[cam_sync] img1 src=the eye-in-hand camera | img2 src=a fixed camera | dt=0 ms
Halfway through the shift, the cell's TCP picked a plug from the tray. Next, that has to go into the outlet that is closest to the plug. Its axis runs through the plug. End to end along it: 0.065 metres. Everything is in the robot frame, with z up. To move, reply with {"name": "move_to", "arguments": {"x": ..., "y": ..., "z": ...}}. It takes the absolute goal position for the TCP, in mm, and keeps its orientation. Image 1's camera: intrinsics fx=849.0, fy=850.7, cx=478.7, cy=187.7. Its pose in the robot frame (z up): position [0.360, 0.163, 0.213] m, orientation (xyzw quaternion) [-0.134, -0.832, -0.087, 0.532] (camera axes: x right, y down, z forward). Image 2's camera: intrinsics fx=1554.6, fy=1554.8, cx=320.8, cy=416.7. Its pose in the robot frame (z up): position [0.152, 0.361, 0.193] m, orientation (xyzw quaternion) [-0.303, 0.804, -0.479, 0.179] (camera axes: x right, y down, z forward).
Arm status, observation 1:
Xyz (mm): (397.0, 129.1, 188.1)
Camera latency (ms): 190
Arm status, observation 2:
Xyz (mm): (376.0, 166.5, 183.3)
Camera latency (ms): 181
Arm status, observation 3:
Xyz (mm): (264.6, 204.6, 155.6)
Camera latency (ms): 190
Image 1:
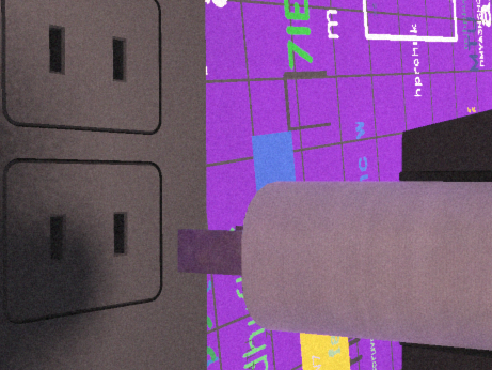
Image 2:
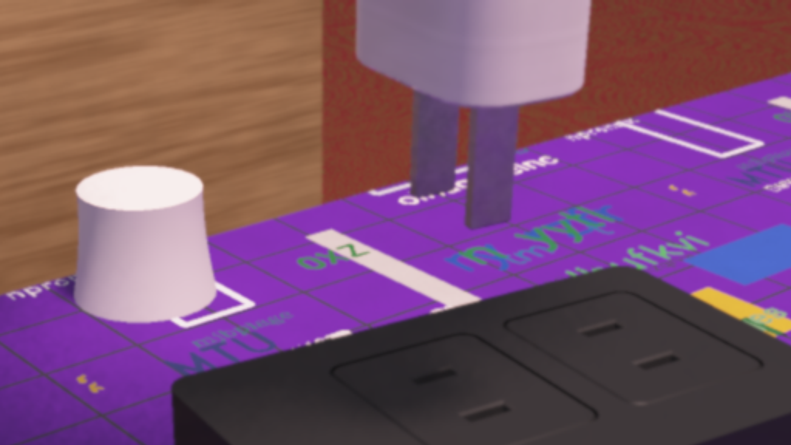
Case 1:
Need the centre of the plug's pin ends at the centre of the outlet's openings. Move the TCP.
{"name": "move_to", "arguments": {"x": 263.4, "y": 203.9, "z": 128.6}}
